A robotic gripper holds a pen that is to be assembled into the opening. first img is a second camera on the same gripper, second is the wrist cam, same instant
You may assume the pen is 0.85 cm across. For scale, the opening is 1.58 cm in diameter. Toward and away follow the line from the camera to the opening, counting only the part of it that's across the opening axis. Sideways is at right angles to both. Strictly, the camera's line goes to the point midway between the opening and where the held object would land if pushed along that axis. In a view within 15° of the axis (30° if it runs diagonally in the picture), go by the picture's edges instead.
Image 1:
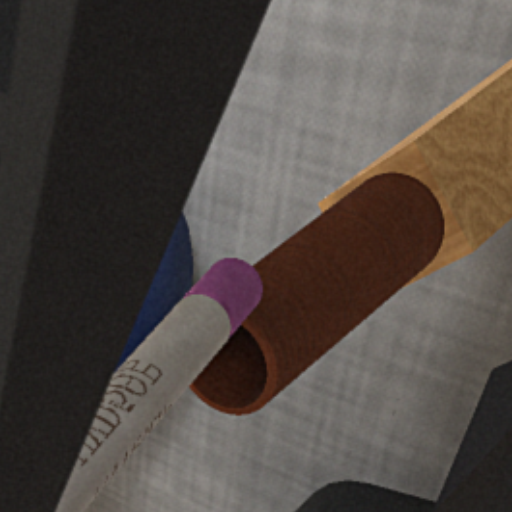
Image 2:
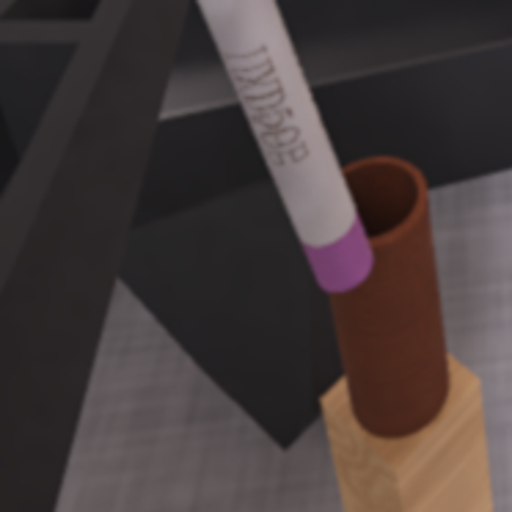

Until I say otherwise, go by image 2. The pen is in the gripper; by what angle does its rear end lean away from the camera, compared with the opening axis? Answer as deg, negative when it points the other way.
4

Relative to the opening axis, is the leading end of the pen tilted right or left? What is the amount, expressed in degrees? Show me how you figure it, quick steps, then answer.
Leading end at [347, 271]
50 mm back along its center line: [244, 19]
If it were straight, that would be at [301, 17]
The difference has a component of 58.2 px left
At about 8.05 px/mm, that's 58.2 / 8.05 = 7.2 mm
Its rear end leans asin(7.2 / 50) = 8° that way, so its leading end points right
Answer: right, 8 deg

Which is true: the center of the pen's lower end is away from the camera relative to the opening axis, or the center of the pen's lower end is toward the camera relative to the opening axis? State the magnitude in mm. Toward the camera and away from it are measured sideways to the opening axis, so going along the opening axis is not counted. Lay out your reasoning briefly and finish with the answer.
Image 2: leading end at [347, 271], opening at [371, 198]
Image 1: leading end at [237, 282], opening at [223, 362]
Let g be the gap along the axis, d the offset away from image 2's camera, and s the offset to the right in image 2
s ≈ -5.4 mm
In image 2 it looks -9.4 mm out along the axis: 0.67 g + 0.74 d + 0.02 s = -9.4
In image 1 it looks -7.7 mm across the axis (down is positive): 0.76 d - 0.65 s = -7.7
Solving: g = 2.4 mm, d = -14.8 mm
Answer: toward, 14.8 mm
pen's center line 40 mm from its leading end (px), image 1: [96, 443]
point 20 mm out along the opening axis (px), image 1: [144, 425]
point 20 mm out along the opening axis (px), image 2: [357, 110]
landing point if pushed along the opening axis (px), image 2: [349, 282]
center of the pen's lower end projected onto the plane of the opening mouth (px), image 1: [247, 274]
